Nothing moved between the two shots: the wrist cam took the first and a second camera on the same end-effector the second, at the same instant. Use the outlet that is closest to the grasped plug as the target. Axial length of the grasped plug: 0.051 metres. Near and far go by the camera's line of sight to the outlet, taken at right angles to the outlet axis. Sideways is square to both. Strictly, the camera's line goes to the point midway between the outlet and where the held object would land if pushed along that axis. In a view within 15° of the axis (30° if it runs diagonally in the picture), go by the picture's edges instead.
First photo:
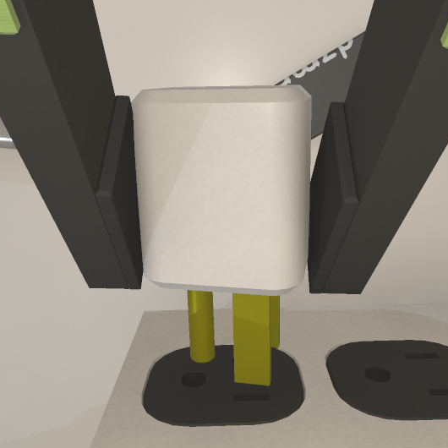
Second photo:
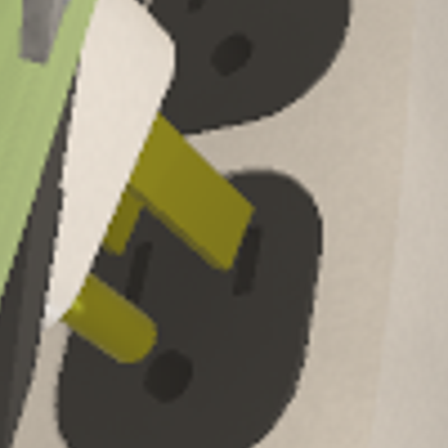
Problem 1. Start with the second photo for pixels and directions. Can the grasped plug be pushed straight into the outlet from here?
No. Roll the grasped plug 13° counterclockwise, as seen from its back end. Shift the grasped plug 1.4 mm down in the image and 1.0 mm closer to the camera. Then guide it straight in.
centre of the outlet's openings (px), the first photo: [223, 378]
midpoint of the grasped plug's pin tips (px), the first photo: [232, 360]
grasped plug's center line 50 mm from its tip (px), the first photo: [225, 94]
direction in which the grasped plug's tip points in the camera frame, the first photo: [0.02, 0.96, 0.27]
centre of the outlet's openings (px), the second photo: [180, 317]
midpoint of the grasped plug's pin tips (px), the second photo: [160, 282]
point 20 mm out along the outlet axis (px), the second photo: [44, 216]
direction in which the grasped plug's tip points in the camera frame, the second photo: [0.62, 0.54, 0.57]
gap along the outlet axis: 3.8 mm
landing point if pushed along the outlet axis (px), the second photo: [183, 300]
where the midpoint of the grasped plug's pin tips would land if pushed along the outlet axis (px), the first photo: [232, 378]
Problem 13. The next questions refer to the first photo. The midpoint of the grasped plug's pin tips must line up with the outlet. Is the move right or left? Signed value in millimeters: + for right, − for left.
-1.7
